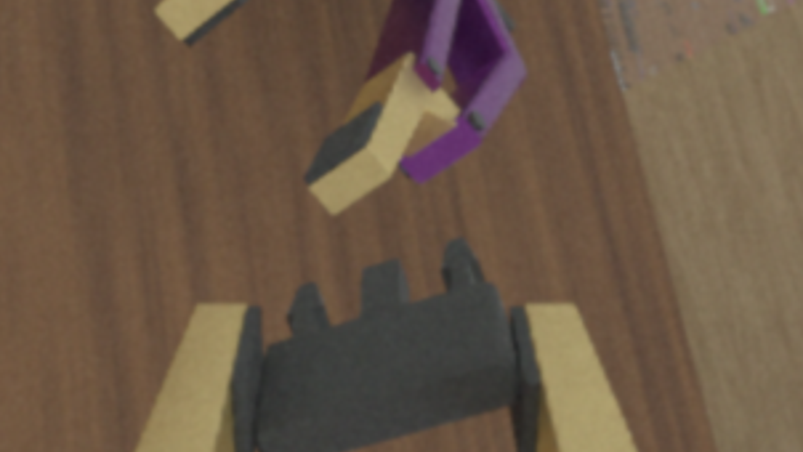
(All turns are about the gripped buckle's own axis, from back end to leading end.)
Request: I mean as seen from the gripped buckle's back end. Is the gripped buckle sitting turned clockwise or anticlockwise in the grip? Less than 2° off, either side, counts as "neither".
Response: Anticlockwise
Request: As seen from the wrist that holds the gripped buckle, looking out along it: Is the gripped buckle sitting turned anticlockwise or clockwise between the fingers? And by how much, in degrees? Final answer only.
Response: 18.4° anticlockwise
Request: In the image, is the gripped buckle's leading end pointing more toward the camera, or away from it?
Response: Away
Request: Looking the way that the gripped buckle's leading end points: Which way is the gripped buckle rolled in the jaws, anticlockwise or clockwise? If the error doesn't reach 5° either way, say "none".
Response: Anticlockwise
